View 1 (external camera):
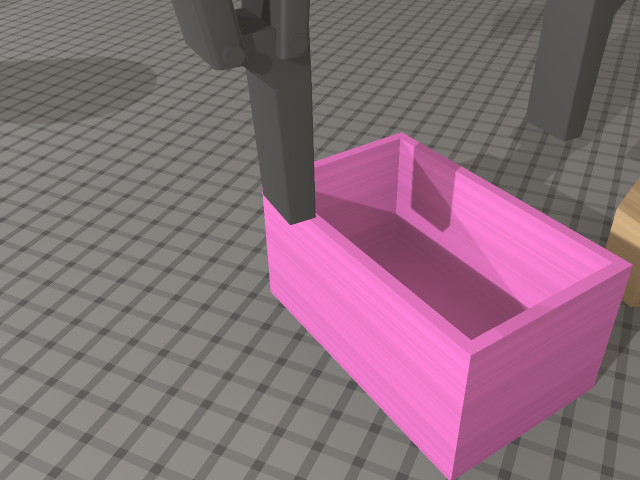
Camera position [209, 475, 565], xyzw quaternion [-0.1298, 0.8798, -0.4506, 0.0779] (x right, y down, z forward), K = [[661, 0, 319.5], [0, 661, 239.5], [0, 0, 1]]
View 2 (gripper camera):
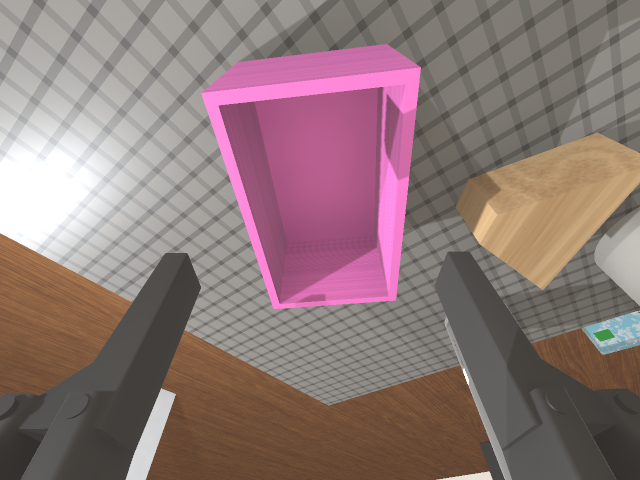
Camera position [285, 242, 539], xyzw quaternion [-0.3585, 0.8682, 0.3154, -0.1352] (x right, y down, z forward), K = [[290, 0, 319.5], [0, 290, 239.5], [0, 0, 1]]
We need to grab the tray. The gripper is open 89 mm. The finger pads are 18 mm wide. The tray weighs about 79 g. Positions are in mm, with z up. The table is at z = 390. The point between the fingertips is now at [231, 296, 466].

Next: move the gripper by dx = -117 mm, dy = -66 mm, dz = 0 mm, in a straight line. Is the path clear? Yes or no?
Yes

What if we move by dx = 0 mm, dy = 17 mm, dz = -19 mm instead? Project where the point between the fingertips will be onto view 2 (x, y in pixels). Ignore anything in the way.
[290, 259]

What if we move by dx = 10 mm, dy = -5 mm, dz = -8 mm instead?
[308, 235]

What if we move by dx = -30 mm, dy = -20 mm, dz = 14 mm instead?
[421, 314]

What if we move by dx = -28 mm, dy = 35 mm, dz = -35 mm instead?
[309, 281]
